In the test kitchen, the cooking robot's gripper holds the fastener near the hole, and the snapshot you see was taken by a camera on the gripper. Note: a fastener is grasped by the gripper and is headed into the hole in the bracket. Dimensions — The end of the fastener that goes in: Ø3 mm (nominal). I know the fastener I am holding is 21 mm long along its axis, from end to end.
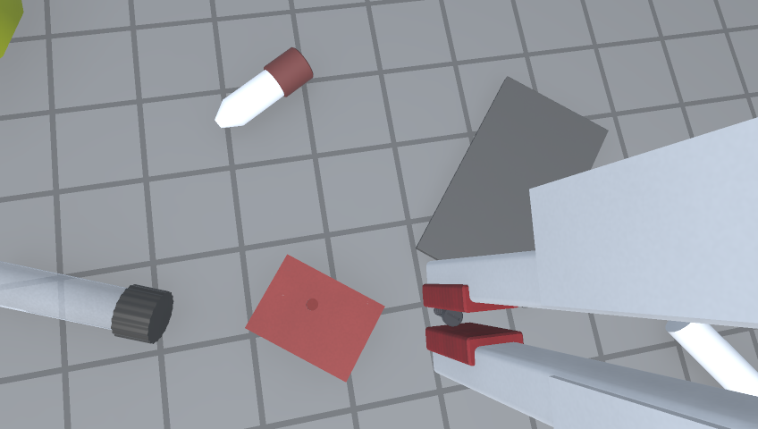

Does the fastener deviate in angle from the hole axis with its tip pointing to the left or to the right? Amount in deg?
1° left
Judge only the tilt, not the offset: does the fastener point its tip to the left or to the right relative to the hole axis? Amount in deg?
1° left
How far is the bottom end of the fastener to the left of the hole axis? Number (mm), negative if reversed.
-41
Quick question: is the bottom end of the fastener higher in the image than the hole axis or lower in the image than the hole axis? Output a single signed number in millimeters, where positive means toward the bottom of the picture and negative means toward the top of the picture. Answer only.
2
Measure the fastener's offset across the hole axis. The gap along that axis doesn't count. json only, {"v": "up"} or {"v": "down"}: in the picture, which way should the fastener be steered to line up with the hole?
{"v": "up"}
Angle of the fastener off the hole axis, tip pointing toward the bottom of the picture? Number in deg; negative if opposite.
-4
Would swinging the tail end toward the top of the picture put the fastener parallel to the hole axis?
yes
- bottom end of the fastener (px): (437,310)
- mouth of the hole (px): (312,304)
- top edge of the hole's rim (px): (312,298)
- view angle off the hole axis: 4°
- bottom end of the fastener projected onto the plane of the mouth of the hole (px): (428,310)
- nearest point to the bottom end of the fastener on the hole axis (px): (308,304)
